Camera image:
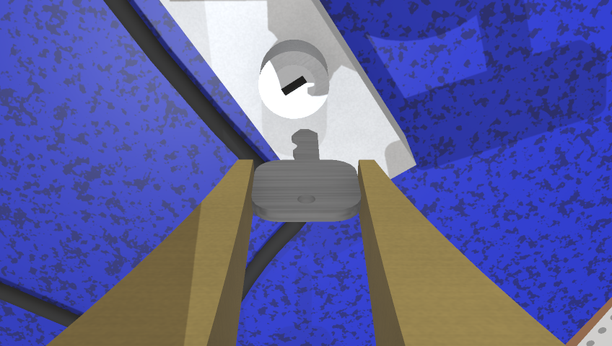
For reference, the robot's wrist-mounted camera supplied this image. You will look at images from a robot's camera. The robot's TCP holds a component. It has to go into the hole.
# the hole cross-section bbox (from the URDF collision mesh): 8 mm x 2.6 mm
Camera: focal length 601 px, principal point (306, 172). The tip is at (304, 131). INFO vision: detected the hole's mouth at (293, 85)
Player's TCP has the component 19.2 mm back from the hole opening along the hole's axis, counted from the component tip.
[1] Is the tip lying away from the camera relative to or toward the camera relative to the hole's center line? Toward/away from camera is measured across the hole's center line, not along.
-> away

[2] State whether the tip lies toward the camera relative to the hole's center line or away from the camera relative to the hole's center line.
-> away

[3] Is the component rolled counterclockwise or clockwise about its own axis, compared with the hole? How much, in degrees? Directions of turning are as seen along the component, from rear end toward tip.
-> clockwise, 33°

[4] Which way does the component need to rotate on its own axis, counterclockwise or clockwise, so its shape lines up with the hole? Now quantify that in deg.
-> counterclockwise, 33°

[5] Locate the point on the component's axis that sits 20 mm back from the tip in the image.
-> (305, 163)

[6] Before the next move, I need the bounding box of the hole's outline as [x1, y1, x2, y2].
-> [280, 75, 307, 95]

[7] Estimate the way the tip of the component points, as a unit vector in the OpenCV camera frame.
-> [-0.01, -0.46, 0.89]

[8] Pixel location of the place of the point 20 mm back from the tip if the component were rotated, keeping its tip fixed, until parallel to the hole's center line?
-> (305, 163)

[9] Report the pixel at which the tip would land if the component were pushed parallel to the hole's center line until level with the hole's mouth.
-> (303, 106)

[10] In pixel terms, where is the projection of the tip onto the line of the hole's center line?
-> (293, 109)
